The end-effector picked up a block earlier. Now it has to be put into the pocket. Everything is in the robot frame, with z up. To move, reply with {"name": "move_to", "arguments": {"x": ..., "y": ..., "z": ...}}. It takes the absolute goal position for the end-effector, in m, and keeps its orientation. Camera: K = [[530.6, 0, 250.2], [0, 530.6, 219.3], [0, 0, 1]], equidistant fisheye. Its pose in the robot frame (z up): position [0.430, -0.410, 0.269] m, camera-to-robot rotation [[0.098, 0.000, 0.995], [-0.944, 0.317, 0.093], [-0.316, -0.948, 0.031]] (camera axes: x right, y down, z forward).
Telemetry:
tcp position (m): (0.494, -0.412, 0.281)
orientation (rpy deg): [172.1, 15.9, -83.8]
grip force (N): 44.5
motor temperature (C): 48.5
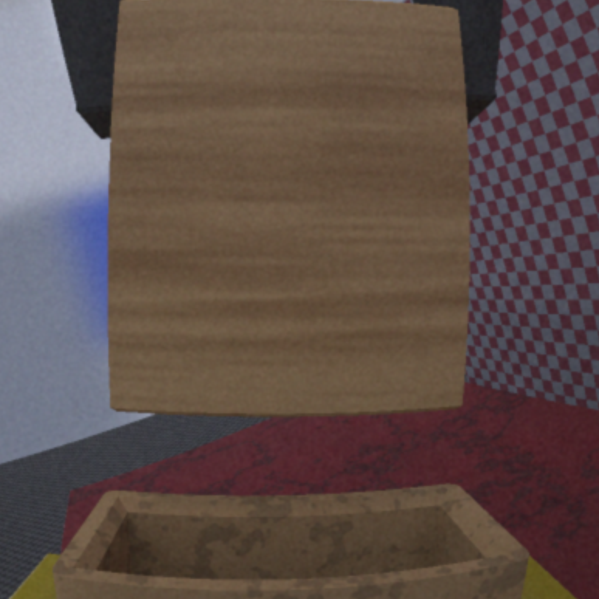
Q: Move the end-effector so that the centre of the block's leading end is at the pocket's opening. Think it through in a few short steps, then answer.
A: Now at (0.494, -0.412, 0.281)
Move by (-0.010, 0.003, -0.013)
x: 0.494 - 0.010 = 0.484
y: -0.412 + 0.003 = -0.409
z: 0.281 - 0.013 = 0.268
=> {"name": "move_to", "arguments": {"x": 0.484, "y": -0.409, "z": 0.268}}

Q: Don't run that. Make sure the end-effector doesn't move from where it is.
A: {"name": "move_to", "arguments": {"x": 0.494, "y": -0.412, "z": 0.281}}
